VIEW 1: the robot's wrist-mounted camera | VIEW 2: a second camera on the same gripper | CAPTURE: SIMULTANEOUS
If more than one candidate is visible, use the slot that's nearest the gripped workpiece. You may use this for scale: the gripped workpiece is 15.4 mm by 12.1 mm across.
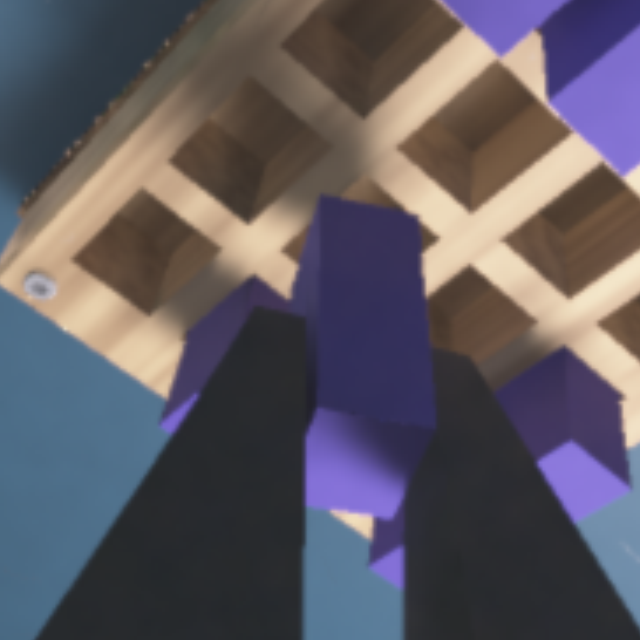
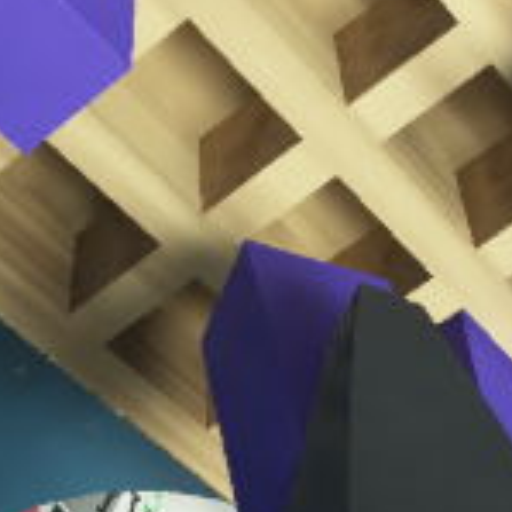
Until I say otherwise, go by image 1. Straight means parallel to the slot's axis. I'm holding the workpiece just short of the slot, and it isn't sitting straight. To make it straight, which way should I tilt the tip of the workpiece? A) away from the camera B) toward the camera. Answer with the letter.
A
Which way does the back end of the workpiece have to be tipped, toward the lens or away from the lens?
Toward the lens
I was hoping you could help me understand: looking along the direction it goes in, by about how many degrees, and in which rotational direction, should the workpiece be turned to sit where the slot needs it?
27° clockwise
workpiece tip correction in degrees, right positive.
7
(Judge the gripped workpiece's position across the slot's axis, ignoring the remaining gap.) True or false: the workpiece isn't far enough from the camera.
True
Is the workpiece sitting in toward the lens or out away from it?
in
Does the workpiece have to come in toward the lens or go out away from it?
out
